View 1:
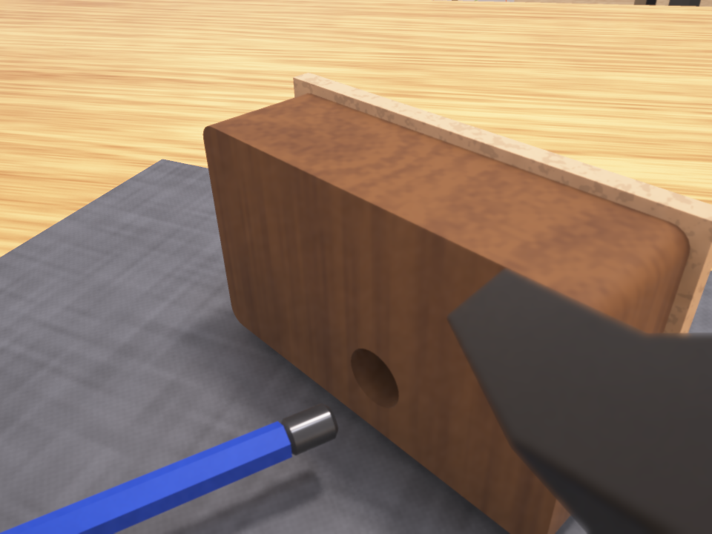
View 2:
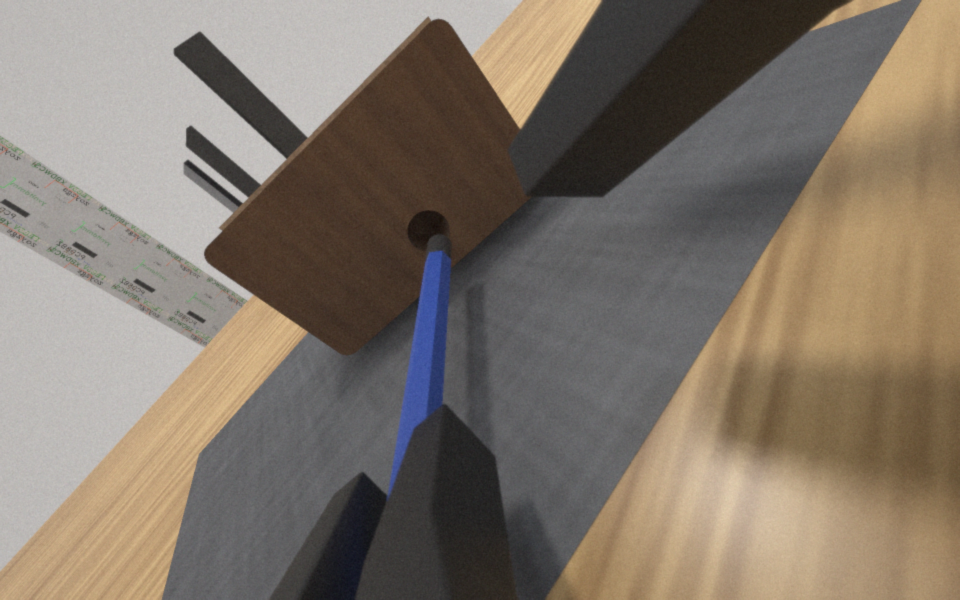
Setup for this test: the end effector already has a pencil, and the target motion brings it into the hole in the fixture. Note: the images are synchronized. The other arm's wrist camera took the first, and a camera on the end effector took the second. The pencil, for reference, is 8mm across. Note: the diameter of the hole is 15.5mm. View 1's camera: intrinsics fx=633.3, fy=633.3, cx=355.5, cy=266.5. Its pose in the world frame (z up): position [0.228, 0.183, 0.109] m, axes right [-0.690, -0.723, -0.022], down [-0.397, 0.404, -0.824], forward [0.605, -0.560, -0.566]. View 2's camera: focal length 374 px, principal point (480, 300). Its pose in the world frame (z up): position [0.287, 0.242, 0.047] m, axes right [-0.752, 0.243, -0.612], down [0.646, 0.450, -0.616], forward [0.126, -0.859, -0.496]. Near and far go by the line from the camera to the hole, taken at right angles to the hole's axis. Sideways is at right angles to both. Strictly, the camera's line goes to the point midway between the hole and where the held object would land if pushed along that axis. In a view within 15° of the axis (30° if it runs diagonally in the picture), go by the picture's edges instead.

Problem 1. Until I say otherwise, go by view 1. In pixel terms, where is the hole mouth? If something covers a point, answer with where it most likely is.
(374, 378)

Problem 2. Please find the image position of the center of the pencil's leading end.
(331, 419)

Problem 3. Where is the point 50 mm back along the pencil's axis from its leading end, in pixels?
(90, 519)

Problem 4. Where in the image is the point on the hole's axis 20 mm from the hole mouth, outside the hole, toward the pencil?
(306, 426)

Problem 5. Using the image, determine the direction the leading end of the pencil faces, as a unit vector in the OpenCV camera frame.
[0.88, -0.28, 0.38]

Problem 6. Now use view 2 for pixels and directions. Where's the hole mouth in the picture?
(428, 231)

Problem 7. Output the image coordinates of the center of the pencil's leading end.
(440, 244)

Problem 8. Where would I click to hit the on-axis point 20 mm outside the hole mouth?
(436, 249)

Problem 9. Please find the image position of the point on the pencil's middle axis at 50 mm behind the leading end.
(428, 352)

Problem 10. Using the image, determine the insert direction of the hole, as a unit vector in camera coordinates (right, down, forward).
[-0.24, -0.45, 0.86]

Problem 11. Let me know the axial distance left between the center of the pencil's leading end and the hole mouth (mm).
14.3 mm

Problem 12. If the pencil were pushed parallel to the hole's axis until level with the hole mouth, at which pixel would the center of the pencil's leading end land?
(434, 231)

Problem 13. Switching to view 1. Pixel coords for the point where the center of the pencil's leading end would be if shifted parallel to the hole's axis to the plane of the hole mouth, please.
(378, 385)

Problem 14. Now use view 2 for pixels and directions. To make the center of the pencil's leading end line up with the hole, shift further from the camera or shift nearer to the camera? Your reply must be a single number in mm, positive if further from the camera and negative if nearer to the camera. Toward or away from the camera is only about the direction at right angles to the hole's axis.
-0.8

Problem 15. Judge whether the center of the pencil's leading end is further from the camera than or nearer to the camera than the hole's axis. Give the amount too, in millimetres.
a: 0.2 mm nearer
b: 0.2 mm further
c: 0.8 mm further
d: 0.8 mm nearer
c

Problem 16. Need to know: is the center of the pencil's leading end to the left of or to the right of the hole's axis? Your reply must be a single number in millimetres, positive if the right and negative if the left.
1.7

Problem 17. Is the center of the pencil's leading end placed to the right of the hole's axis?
yes

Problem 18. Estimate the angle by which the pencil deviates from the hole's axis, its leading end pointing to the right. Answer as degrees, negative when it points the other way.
15

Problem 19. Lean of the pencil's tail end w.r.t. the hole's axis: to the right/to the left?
left

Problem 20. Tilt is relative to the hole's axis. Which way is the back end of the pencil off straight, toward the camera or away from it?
Away from the camera, by 5°.
